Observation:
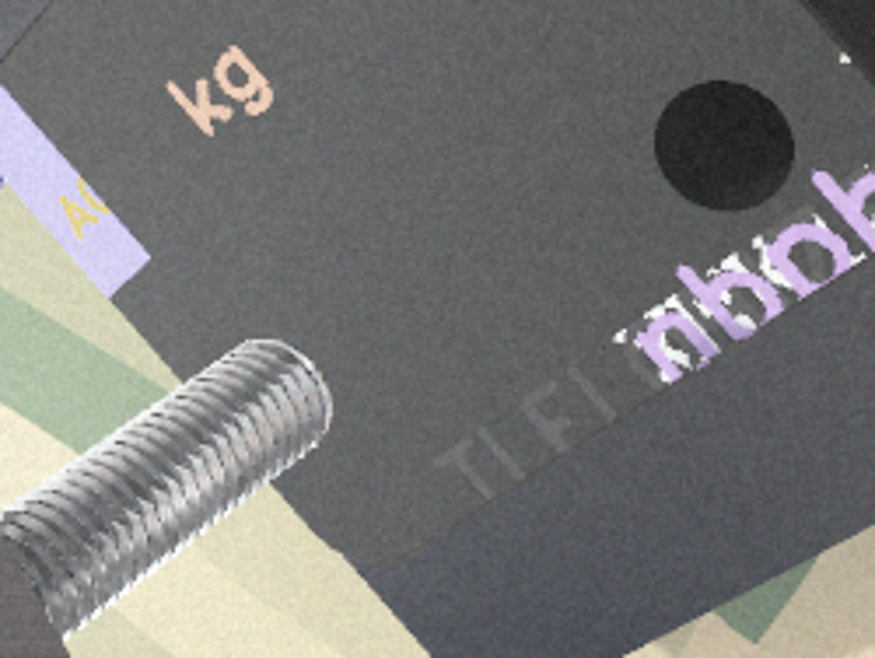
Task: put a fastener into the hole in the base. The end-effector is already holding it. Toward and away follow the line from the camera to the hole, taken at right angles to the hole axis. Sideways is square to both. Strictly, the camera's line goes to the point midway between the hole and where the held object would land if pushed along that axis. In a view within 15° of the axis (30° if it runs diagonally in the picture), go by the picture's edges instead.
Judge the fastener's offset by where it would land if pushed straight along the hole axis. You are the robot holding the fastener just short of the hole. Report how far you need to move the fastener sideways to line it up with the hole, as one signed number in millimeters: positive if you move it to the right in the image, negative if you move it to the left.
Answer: +11.5 mm

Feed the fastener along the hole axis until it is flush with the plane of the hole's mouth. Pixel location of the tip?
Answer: (455, 224)

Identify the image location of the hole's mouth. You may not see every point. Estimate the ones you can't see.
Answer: (722, 147)

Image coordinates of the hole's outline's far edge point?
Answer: (677, 192)

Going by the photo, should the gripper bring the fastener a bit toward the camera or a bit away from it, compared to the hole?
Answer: A bit toward the camera, 21.9 mm.

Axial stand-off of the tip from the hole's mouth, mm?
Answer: 32.2 mm

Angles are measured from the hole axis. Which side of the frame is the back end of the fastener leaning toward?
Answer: Left

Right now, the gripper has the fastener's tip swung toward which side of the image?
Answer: Right

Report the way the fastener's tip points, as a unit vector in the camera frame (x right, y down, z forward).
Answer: [0.65, -0.45, 0.61]

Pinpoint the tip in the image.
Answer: (280, 393)

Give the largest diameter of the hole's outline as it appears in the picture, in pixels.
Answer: 142

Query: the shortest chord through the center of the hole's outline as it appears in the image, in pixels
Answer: 129

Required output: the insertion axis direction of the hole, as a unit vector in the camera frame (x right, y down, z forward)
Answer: [0.58, -0.51, 0.64]
